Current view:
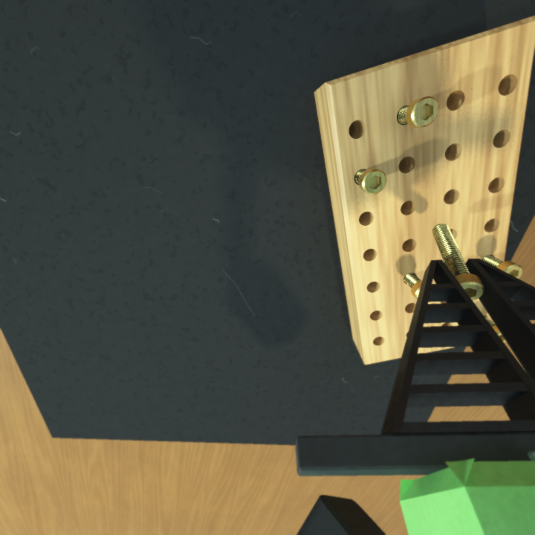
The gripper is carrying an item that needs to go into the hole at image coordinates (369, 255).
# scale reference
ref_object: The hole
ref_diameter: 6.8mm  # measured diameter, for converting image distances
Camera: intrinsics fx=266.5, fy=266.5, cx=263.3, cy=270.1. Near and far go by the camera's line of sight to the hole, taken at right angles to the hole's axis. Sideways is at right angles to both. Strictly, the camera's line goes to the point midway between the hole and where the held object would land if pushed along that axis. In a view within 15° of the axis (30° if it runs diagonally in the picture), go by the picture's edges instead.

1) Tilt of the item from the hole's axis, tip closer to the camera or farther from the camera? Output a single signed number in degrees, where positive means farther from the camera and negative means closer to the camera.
3
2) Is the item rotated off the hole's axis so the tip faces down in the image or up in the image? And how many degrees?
Up, 21°
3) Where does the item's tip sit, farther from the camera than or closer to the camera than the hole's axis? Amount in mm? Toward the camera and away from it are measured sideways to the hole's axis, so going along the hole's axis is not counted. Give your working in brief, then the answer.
Tip at (439, 229), hole at (369, 255)
Gap along the axis ≈ 10.9 mm
Pushed straight in, it lands at (425, 221)
Its miss has a component of 18.2 px farther from the camera
Scale that way ≈ 1.84 px/mm
Offset = 18.2 / 1.84 = 9.9 mm
So: Farther, 9.9 mm
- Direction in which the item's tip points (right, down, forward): [0.24, -0.66, 0.71]
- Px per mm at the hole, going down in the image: 2.1
